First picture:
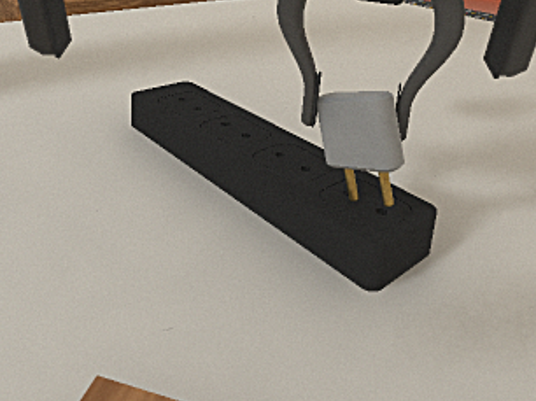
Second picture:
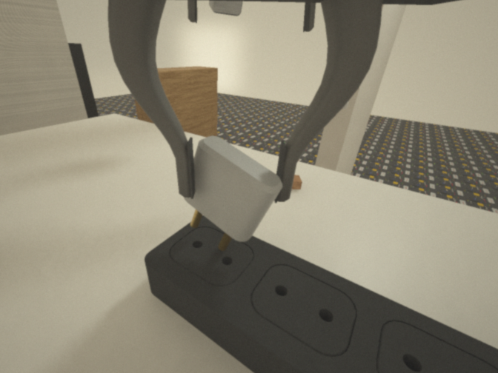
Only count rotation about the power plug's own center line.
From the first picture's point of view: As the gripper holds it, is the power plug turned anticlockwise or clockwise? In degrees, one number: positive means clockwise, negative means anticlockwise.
32

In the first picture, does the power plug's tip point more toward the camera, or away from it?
Away

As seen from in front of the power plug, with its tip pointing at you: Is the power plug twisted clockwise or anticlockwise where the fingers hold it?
Anticlockwise

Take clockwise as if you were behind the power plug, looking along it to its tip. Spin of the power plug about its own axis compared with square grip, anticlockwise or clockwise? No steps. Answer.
Clockwise
